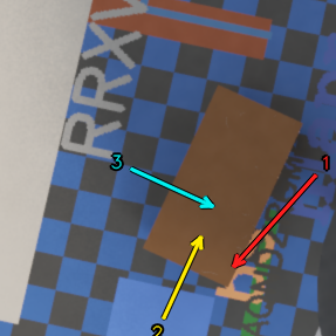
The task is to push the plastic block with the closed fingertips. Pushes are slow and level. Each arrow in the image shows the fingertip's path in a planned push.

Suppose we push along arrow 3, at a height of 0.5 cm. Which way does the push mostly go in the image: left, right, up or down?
right

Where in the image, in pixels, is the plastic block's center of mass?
[226, 184]

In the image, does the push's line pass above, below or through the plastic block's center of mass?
Below it

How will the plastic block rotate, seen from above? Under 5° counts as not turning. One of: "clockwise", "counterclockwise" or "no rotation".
counterclockwise
